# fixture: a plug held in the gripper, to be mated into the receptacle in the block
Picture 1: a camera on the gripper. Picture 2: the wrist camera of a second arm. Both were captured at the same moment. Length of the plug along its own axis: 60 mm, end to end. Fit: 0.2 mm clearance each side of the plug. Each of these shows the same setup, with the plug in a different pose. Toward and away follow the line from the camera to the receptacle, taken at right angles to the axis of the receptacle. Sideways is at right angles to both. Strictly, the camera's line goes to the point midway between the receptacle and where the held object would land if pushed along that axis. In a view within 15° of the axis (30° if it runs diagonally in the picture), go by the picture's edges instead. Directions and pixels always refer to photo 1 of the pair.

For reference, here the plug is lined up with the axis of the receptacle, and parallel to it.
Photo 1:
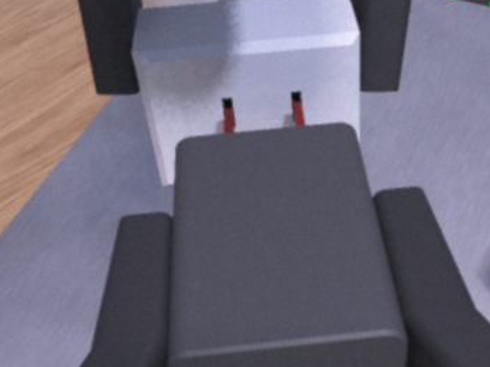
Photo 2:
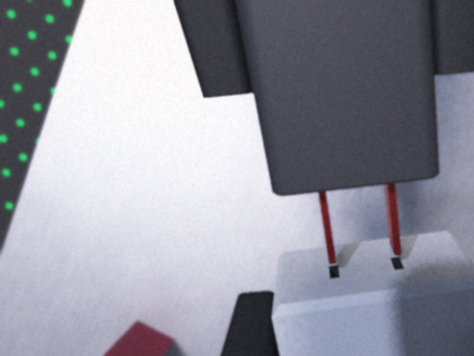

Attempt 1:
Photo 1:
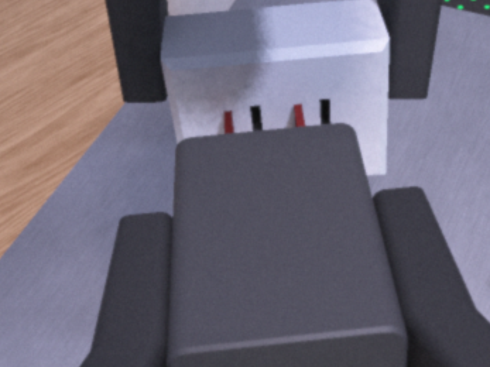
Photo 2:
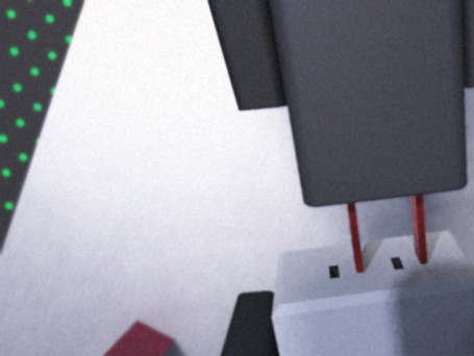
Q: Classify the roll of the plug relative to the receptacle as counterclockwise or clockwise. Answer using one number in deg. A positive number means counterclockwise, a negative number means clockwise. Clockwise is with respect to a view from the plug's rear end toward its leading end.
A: 0.0
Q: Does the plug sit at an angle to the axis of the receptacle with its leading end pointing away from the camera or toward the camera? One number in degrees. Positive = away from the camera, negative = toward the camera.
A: 0.0
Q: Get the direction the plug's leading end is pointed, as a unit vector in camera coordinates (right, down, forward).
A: [-0.10, -0.68, 0.73]
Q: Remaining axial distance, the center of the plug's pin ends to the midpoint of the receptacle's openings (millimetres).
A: 0.2 mm

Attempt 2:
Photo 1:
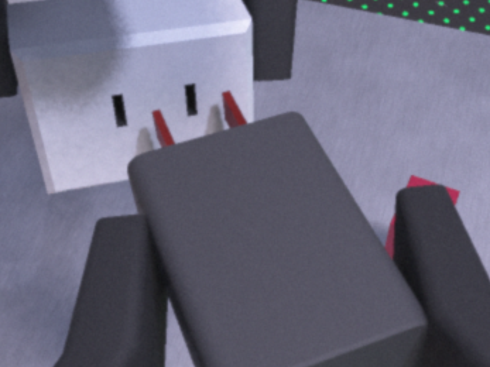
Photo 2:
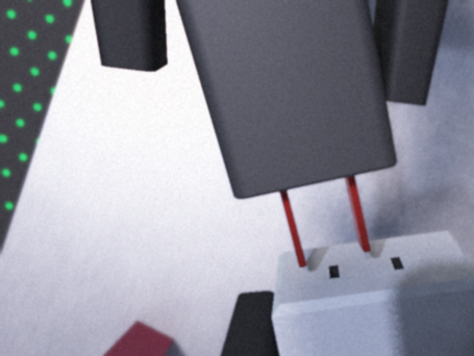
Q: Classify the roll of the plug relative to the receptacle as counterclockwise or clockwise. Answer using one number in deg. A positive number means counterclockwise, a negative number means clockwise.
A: 4.4
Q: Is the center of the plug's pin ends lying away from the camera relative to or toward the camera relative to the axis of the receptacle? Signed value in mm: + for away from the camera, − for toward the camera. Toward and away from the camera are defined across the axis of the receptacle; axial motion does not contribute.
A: 1.9
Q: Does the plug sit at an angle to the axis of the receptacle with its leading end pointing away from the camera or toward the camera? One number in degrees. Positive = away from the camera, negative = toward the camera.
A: -6.3
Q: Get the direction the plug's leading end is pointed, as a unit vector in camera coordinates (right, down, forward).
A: [-0.39, -0.71, 0.58]
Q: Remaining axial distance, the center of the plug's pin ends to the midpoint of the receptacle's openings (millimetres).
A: 3.0 mm

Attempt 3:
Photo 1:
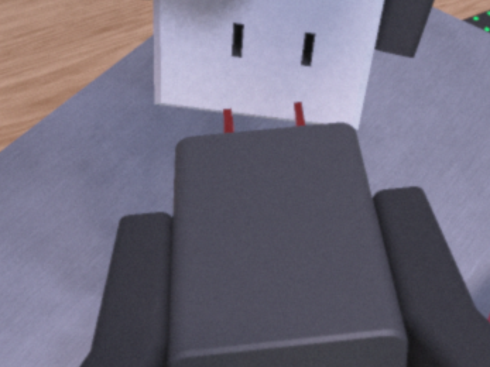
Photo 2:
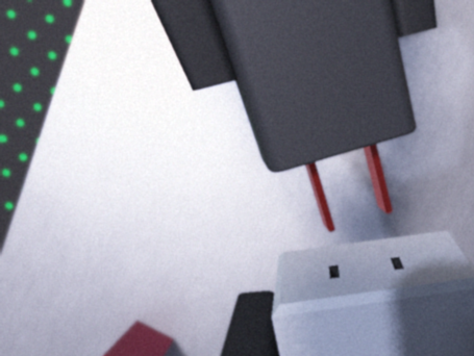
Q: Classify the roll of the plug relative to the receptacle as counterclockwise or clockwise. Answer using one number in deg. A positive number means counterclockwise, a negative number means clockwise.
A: 9.6
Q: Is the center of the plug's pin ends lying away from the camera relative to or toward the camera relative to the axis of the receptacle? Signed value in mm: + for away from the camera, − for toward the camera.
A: 11.5
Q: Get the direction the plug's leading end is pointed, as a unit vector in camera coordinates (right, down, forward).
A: [-0.10, -0.69, 0.72]
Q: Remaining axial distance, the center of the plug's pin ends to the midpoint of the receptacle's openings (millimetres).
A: 6.5 mm

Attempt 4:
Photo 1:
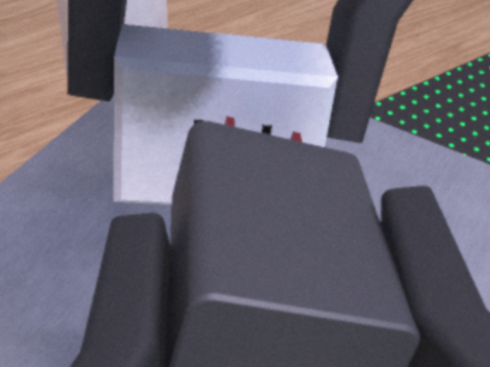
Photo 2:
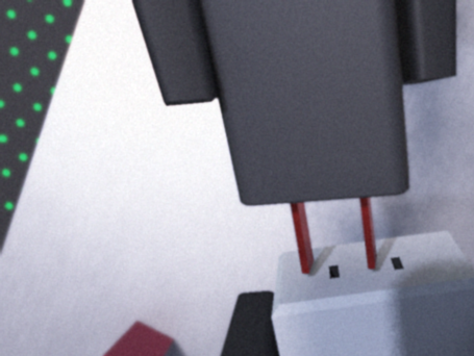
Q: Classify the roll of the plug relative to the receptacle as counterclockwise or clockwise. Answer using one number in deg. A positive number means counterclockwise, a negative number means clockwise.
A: -9.2
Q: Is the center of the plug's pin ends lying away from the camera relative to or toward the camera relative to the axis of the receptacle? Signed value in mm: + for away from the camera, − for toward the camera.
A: -0.2
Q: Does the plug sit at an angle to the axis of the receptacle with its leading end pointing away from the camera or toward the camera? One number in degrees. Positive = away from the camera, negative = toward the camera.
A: 0.0
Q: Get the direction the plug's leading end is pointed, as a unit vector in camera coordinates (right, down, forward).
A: [-0.13, -0.58, 0.80]
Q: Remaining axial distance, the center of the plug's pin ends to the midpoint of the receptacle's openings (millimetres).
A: 1.5 mm

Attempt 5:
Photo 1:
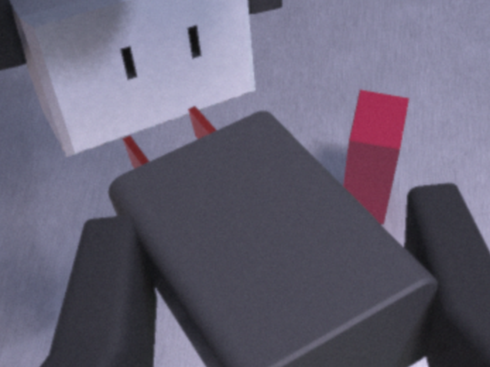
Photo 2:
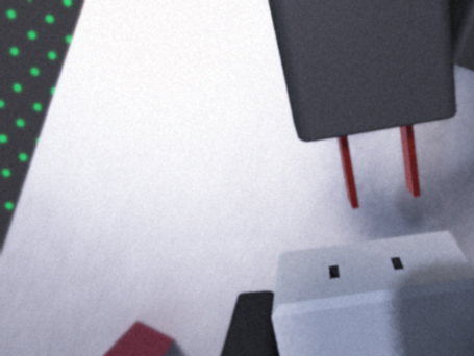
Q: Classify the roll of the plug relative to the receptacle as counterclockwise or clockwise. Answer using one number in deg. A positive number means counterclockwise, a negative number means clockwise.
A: 3.9
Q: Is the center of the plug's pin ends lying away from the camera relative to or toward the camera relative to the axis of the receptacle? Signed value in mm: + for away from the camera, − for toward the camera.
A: 6.2
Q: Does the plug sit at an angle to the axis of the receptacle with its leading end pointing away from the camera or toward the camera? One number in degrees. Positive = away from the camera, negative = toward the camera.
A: 2.2
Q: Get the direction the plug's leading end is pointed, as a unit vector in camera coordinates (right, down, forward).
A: [-0.52, -0.60, 0.61]
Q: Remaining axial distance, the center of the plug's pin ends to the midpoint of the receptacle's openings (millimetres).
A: 11.0 mm
